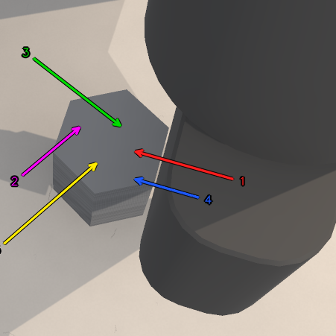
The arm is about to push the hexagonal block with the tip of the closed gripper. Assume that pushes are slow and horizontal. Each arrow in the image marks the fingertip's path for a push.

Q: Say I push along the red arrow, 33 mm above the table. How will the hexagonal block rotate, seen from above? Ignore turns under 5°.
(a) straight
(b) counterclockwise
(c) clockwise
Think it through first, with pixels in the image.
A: The push goes from (232, 178) to (135, 151).
In the image, it goes mostly left.
The center of mass is at (107, 160). Projected to the push's height, it's at (110, 146).
The push's line passes through the center of mass.
Pushing left, through the center of mass, slides it with almost no turn.
Answer: a
